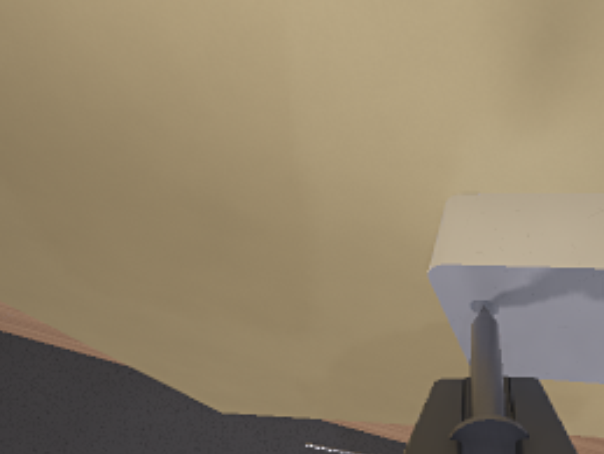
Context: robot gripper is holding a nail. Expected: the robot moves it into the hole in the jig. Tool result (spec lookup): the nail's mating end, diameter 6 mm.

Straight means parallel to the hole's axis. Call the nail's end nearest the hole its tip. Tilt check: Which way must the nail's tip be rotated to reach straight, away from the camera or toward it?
The tip must be rotated 32.3° toward the camera.

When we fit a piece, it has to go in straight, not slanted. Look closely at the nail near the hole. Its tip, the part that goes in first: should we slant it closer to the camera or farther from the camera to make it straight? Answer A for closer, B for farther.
A

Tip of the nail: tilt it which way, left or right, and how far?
5.9° to the right
